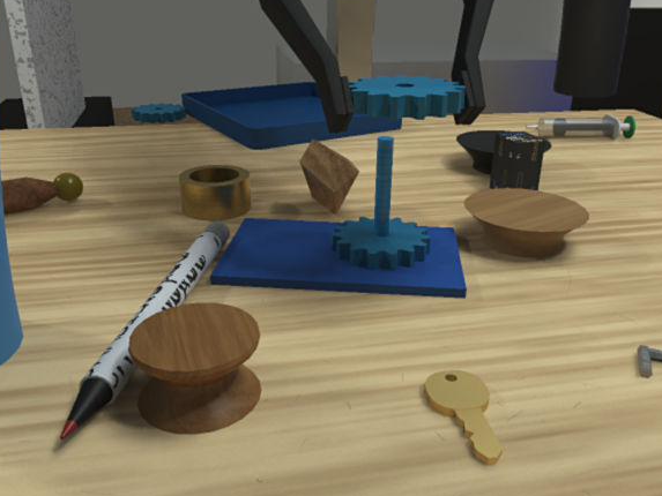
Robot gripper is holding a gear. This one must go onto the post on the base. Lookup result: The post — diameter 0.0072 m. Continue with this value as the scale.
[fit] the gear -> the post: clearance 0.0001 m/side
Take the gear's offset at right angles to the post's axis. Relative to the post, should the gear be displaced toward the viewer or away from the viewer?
Away from the viewer
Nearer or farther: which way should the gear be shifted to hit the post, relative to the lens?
Farther
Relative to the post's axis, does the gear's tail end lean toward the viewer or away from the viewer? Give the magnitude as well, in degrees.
0 degrees
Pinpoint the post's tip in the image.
(385, 138)
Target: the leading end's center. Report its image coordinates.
(403, 106)
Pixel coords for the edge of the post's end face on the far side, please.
(385, 136)
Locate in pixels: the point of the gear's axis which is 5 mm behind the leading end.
(404, 93)
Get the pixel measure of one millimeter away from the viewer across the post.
0.6
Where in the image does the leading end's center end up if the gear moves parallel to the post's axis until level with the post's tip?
(400, 154)
